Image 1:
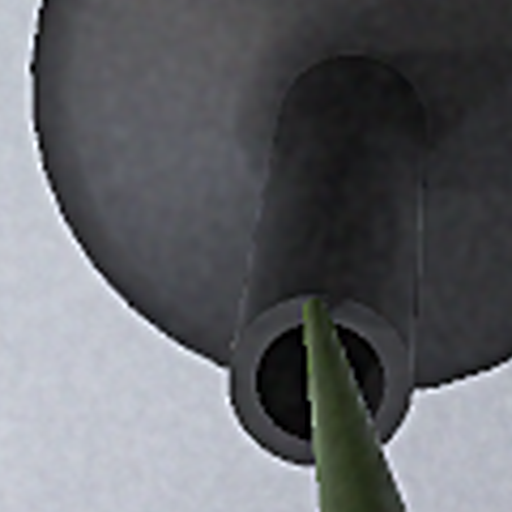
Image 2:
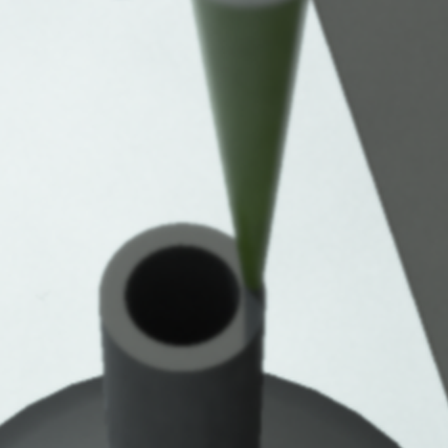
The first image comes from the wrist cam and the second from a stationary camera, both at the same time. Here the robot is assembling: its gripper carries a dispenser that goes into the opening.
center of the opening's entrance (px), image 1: (320, 382)
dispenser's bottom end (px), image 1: (314, 309)
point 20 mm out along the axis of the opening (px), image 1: (304, 511)
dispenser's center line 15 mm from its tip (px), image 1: (337, 407)
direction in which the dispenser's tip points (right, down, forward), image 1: [-0.14, -0.34, 0.93]
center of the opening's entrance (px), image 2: (182, 295)
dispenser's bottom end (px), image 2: (253, 280)
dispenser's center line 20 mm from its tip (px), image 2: (251, 172)
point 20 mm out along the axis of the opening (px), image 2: (180, 149)
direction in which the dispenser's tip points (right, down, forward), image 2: [0.07, 0.33, 0.94]
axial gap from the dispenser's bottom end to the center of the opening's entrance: 0 mm
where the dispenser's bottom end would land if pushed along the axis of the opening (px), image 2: (253, 282)
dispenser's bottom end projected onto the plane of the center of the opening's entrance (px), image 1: (315, 307)
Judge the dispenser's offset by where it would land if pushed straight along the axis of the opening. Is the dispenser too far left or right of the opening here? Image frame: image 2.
right
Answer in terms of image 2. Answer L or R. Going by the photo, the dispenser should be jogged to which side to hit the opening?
L
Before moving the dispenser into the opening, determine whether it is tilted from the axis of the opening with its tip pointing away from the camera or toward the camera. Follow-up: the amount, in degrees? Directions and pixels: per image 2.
away, 8°
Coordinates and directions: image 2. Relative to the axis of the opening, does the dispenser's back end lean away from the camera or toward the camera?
toward
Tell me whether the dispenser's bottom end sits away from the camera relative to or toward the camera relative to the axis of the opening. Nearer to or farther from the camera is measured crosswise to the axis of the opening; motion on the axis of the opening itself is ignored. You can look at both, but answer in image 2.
away
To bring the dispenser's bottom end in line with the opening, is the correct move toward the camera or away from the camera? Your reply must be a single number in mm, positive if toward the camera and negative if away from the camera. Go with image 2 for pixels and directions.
1
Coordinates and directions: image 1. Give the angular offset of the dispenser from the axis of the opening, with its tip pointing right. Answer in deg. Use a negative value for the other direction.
-8
